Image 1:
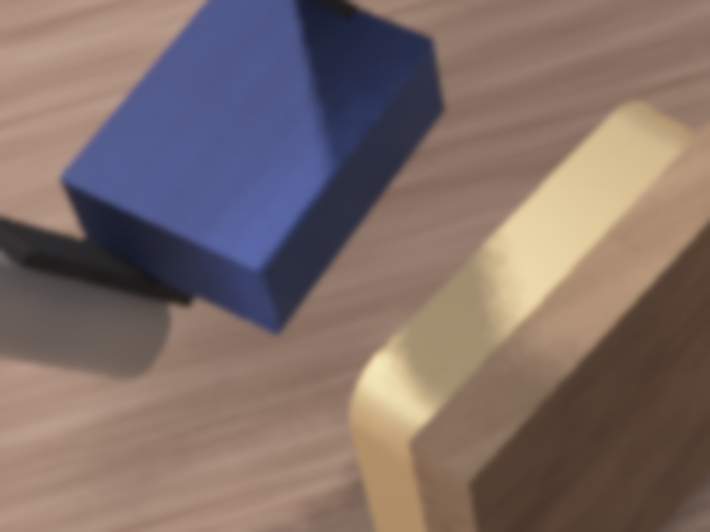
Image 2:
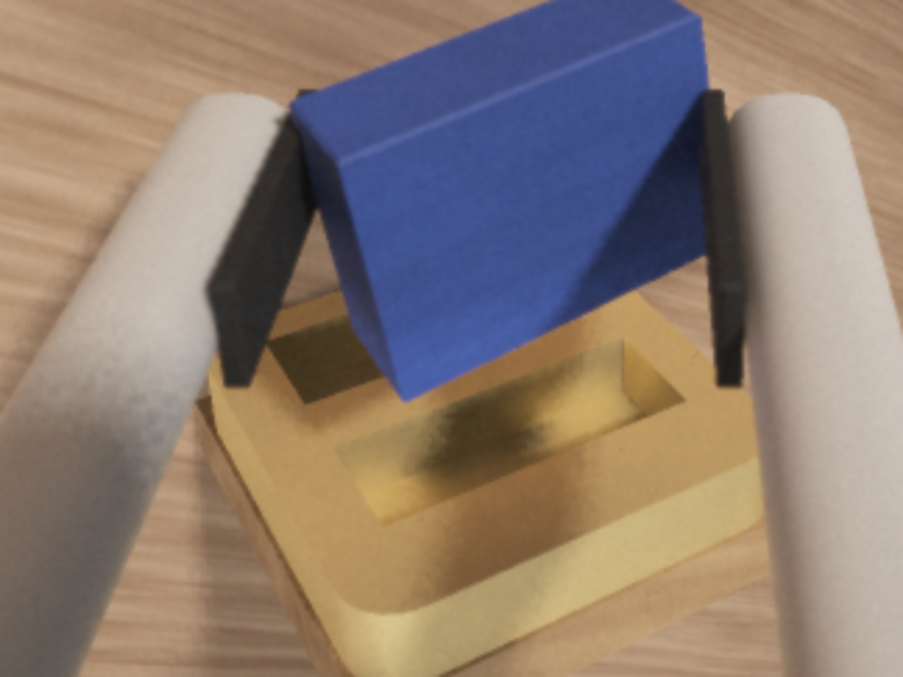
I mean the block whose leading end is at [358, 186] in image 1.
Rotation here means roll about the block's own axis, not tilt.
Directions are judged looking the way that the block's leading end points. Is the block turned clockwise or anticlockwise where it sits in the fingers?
anticlockwise
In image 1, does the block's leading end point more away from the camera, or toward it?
toward
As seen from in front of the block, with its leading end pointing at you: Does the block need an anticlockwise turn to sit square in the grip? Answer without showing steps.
yes
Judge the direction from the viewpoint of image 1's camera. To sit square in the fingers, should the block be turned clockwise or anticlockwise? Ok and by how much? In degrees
anticlockwise, 31°
